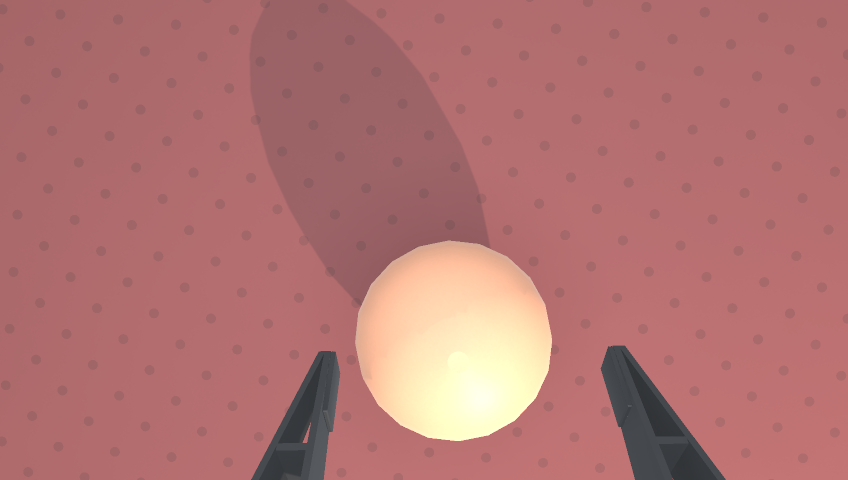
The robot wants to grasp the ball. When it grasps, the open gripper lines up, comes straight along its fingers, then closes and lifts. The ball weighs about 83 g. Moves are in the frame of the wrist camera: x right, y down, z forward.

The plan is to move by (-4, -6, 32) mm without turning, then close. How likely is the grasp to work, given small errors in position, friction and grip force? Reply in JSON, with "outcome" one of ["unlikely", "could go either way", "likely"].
{"outcome": "could go either way"}
